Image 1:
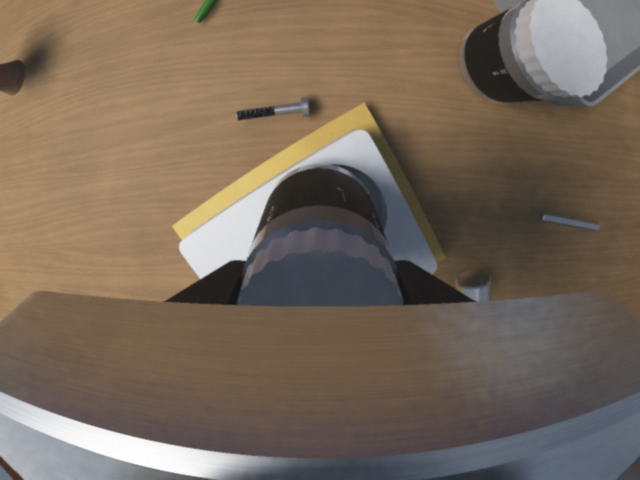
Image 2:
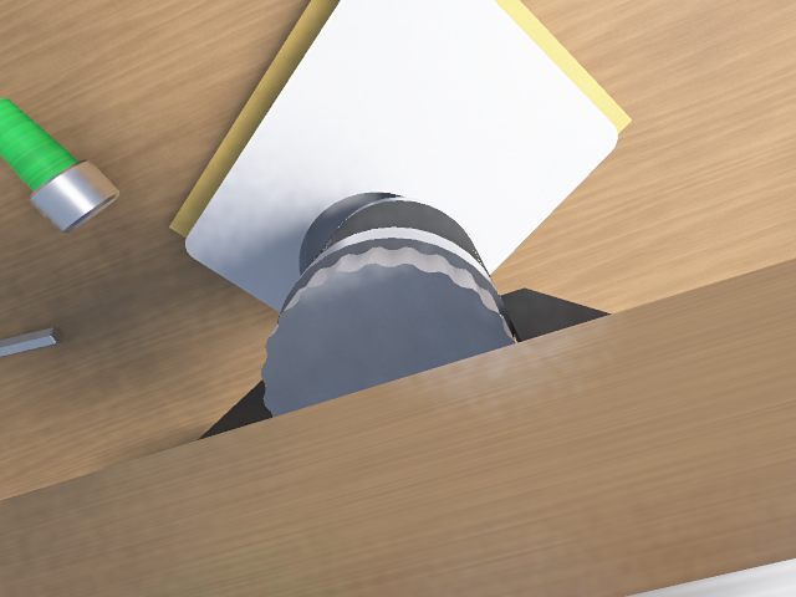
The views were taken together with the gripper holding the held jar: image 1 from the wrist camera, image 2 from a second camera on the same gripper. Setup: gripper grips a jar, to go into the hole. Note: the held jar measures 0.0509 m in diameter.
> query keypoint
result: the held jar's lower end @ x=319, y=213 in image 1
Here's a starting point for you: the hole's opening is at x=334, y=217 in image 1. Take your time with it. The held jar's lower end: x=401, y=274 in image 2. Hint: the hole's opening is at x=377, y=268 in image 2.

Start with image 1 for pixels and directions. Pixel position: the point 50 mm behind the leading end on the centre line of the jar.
x=319, y=273
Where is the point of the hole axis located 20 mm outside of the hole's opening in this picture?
x=336, y=229
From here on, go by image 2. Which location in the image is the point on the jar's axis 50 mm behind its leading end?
x=395, y=334
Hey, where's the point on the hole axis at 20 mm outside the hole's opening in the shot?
x=376, y=296
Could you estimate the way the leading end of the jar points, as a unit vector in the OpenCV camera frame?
[0.03, -0.33, 0.94]
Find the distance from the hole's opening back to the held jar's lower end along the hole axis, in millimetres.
3.9 mm
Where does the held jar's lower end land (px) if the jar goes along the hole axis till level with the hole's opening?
x=400, y=269
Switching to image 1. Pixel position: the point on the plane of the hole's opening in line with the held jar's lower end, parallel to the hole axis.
x=319, y=211
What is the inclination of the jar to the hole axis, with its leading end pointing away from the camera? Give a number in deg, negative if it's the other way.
-9
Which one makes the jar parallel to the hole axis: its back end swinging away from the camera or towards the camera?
towards
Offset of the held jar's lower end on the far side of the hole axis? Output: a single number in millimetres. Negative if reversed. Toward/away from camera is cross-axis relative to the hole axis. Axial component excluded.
-3.5
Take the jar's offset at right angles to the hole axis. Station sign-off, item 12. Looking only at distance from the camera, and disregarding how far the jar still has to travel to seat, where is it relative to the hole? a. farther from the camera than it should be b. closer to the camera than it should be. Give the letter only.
b
